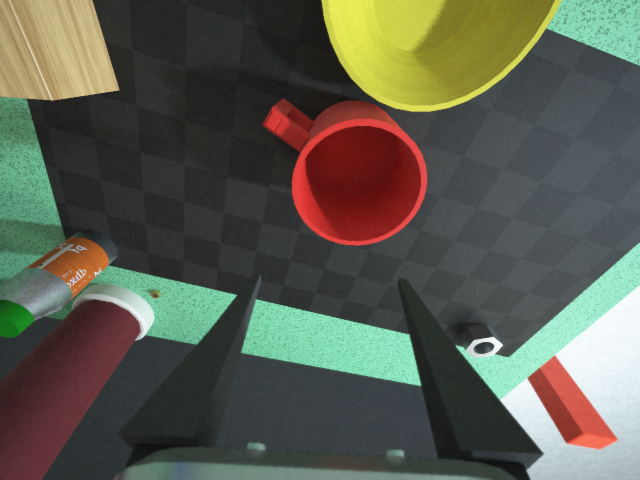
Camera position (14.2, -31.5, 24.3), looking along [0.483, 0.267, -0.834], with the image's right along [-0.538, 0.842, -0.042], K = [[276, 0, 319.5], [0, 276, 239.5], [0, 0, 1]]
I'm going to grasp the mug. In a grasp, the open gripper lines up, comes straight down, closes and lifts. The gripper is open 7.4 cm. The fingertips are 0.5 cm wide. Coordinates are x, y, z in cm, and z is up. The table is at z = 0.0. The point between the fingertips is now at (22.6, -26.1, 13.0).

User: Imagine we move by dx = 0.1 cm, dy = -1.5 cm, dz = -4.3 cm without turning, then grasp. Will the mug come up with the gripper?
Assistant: No.
